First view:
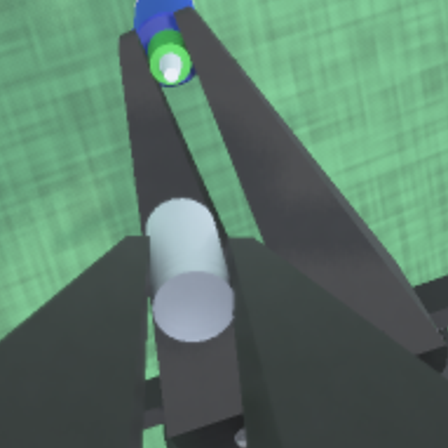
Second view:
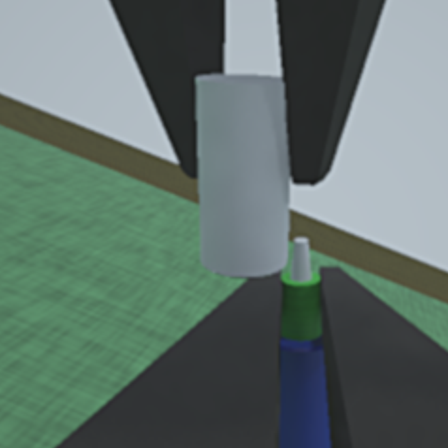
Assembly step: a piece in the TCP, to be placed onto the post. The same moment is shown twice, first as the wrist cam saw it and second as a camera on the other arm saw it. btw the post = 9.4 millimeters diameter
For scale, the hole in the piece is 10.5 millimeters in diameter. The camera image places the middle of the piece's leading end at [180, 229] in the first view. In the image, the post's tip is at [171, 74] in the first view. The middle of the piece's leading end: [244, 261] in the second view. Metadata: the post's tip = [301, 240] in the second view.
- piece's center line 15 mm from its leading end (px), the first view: [187, 266]
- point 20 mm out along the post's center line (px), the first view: [174, 104]
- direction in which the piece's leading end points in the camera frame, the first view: [-0.05, -0.41, 0.91]
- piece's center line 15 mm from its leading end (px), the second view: [244, 170]
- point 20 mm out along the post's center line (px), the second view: [301, 145]
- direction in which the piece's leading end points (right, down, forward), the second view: [-0.03, 0.93, 0.37]
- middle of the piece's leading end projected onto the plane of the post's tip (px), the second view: [245, 295]
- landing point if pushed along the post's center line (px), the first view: [179, 216]
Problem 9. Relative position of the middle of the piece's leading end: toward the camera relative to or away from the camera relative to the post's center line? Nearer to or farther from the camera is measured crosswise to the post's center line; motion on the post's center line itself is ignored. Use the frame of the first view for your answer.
away
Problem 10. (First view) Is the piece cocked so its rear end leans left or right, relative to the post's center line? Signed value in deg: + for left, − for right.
-2
